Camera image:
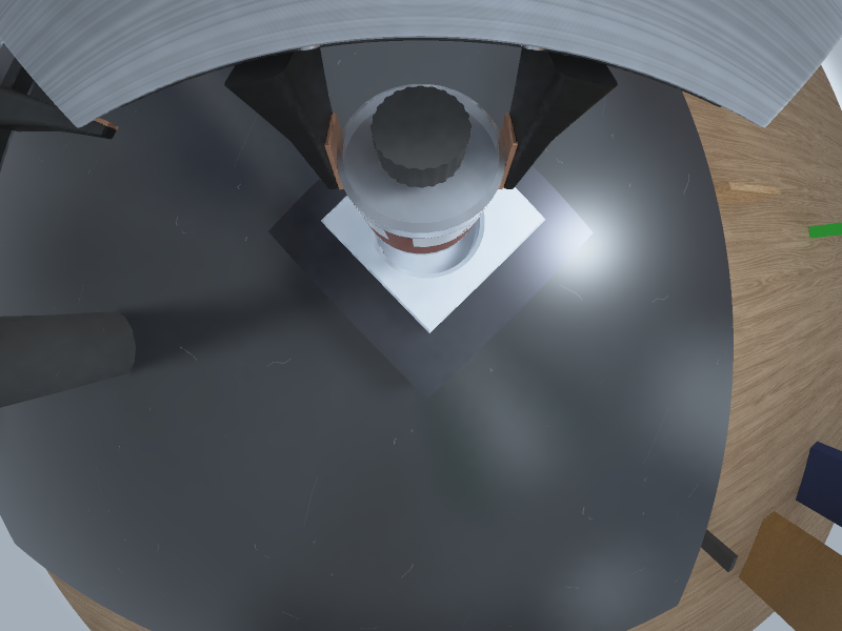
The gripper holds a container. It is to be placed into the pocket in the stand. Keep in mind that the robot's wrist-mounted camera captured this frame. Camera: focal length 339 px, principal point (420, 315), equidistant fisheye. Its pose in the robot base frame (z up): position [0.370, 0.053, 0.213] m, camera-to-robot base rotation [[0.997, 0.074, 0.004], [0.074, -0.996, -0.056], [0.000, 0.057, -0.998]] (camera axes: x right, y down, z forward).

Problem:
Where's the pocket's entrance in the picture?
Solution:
(426, 219)
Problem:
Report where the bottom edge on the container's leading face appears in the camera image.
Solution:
(420, 250)
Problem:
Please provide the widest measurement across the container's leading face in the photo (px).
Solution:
101
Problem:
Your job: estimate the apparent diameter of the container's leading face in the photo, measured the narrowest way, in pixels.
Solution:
94
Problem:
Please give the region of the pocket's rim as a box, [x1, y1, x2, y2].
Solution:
[372, 170, 480, 273]
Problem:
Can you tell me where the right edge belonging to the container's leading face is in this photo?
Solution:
(471, 202)
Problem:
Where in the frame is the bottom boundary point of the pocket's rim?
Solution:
(426, 273)
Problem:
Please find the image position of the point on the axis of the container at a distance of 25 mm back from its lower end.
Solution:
(420, 179)
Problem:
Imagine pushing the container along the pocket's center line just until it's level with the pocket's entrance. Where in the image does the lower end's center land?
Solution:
(420, 216)
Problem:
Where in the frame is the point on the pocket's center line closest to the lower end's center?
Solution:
(427, 205)
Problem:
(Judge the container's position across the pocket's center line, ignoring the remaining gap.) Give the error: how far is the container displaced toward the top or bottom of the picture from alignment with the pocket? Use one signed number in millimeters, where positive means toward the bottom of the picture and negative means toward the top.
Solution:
-1.8 mm
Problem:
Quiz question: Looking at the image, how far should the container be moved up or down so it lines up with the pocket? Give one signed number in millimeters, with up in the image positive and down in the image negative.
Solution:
-1.8 mm
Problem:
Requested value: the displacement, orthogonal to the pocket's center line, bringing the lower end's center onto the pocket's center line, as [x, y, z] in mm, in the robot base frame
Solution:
[2.7, -1.6, 0.0]
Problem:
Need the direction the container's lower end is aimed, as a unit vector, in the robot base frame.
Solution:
[0.00, 0.00, -1.00]
